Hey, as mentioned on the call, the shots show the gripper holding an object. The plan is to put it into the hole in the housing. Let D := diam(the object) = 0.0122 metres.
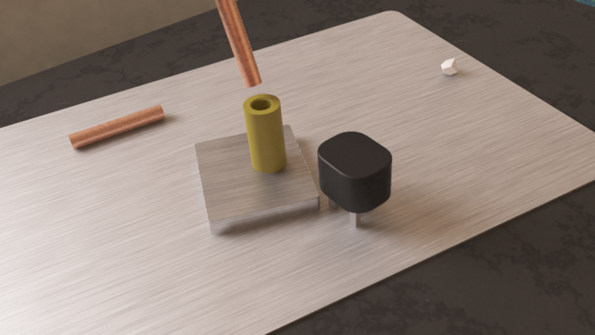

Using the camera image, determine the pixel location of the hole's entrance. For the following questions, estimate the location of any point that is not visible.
(261, 103)
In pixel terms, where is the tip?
(253, 84)
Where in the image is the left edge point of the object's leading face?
(245, 86)
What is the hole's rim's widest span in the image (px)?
20
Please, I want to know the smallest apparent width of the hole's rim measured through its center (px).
11
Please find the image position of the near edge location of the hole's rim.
(262, 109)
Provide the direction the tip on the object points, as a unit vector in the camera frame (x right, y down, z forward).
[0.29, 0.86, 0.42]
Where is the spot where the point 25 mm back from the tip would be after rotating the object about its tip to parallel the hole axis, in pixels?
(249, 50)
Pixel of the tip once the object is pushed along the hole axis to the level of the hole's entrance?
(255, 96)
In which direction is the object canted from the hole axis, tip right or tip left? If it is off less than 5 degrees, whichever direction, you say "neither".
Right
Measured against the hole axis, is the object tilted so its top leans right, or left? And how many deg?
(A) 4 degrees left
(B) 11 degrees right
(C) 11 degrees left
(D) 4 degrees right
C
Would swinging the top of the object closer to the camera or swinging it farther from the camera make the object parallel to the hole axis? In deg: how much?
14 degrees closer
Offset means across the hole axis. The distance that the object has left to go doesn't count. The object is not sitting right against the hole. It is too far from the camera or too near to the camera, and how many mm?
Too far from the camera, by 10.6 mm.
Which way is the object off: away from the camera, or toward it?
away
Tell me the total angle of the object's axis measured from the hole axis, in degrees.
18
